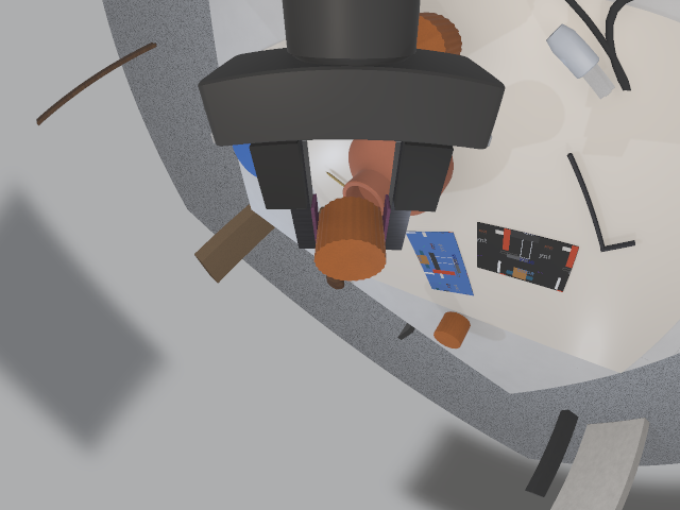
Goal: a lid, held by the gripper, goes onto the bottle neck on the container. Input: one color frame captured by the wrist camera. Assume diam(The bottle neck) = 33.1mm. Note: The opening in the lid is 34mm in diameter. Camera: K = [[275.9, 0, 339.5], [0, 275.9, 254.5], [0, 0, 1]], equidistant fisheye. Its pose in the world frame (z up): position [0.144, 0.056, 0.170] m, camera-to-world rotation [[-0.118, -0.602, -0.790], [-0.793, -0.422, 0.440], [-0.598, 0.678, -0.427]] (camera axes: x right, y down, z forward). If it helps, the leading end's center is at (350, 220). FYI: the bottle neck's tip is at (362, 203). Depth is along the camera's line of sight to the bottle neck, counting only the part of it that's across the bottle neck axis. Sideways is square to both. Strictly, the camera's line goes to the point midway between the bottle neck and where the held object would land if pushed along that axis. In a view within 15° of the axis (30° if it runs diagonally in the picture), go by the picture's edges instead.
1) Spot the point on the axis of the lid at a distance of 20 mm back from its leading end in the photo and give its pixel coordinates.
(350, 246)
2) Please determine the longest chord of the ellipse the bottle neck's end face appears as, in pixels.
49
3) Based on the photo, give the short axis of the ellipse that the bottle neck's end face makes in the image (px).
29
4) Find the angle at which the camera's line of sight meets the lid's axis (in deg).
46
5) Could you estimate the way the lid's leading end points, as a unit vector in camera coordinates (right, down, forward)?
[0.03, -0.80, 0.59]
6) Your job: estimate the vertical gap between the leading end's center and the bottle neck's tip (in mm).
18.0
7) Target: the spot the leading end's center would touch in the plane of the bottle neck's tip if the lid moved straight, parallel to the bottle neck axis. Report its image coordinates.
(367, 202)
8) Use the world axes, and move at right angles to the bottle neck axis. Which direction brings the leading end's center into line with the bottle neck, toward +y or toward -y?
+y
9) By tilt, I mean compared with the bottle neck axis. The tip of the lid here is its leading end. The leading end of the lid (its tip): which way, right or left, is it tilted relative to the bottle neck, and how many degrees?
Left, 29°
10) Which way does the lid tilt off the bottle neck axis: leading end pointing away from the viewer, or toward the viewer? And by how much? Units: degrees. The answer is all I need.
20° away
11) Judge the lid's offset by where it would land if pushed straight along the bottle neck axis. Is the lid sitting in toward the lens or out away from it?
in
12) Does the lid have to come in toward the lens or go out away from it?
out
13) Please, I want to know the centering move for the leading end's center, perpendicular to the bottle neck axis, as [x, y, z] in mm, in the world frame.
[-2.1, 3.5, 0.0]
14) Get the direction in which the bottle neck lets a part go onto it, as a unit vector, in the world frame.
[0.00, 0.00, -1.00]
